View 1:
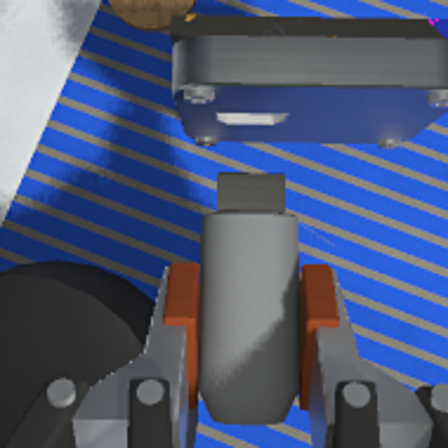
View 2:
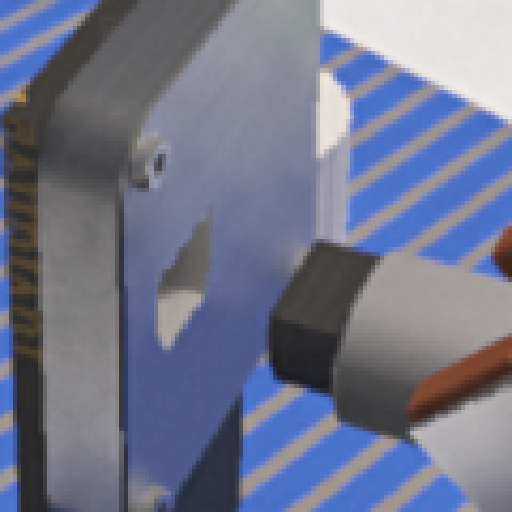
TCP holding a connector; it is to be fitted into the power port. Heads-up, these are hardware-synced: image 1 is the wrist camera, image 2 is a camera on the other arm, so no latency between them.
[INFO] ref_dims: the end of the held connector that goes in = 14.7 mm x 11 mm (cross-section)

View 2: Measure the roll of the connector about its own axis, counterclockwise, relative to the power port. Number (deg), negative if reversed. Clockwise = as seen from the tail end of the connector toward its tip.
0
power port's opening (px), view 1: (250, 118)
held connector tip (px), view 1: (250, 175)
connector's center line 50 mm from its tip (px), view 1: (248, 416)
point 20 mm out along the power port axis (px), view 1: (250, 207)
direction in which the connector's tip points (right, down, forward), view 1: [0.01, -0.97, 0.24]
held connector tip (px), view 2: (291, 314)
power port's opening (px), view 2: (184, 283)
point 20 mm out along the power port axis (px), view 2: (349, 330)
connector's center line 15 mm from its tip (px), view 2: (417, 350)
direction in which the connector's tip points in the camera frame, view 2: [-0.91, -0.21, 0.35]
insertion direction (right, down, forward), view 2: [-0.91, -0.21, 0.35]
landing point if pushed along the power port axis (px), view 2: (184, 284)
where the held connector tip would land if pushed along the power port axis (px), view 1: (250, 119)
